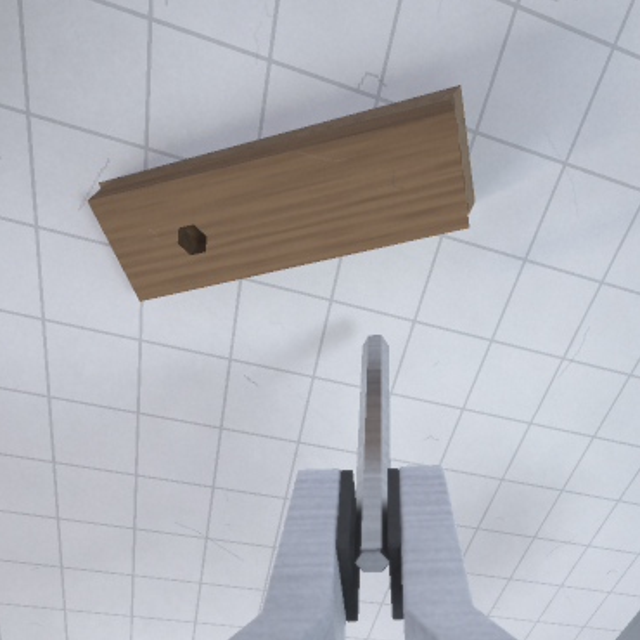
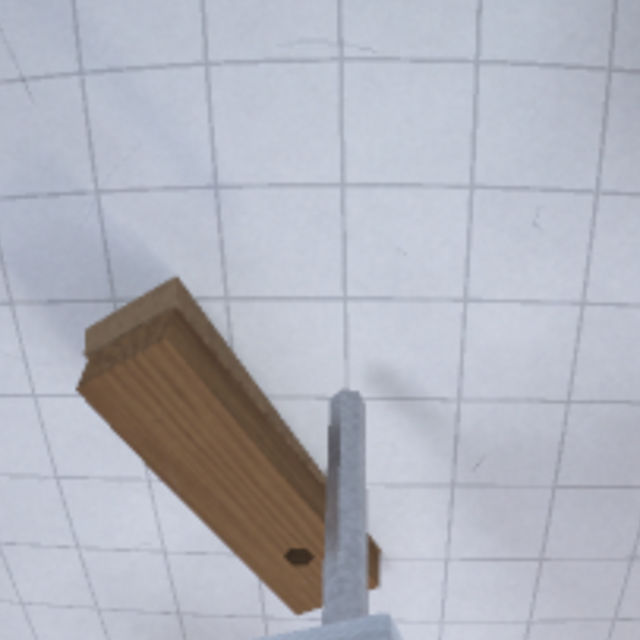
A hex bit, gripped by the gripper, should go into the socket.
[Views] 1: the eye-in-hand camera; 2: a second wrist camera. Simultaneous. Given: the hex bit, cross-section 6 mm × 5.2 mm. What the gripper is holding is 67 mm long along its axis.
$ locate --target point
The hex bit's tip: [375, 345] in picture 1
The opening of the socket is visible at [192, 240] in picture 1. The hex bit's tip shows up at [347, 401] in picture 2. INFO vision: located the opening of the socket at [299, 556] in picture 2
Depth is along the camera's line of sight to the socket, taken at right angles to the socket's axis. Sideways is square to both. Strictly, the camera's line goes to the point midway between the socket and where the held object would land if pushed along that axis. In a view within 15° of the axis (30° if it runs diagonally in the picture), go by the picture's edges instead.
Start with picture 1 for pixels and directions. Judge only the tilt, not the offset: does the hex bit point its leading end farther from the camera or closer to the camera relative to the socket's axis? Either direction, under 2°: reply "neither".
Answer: neither
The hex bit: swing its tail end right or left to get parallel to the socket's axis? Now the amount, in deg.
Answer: 0°
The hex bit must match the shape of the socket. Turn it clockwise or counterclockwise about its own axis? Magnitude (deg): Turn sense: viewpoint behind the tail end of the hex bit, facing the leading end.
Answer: counterclockwise, 10°
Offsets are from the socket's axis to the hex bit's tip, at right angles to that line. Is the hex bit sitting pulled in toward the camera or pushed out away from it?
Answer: Pushed out away from the camera, 8.7 mm.
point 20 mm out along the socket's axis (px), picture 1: [168, 281]
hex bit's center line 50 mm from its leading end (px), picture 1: [373, 488]
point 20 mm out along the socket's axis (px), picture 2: [294, 637]
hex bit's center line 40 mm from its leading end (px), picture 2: [345, 589]
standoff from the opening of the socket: 2.0 mm
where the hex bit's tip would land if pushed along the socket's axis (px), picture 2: [347, 393]
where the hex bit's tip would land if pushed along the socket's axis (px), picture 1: [375, 340]
